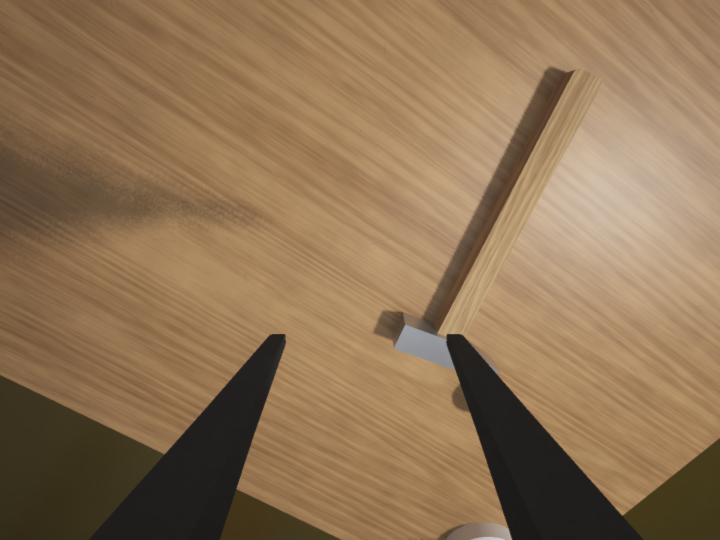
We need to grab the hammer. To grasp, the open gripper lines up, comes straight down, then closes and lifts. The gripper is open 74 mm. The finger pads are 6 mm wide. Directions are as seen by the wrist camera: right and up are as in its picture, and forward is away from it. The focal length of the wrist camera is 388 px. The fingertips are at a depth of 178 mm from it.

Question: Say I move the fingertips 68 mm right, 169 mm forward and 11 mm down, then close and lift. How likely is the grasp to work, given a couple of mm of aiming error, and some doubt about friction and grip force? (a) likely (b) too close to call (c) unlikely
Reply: b

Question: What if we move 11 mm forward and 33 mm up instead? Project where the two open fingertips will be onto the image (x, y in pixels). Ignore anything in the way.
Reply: (290, 266) and (441, 266)

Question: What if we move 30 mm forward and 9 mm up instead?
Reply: (296, 312) and (434, 312)

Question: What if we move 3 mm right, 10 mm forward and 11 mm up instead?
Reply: (295, 312) and (447, 312)

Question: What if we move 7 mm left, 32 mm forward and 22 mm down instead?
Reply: (283, 368) and (419, 368)
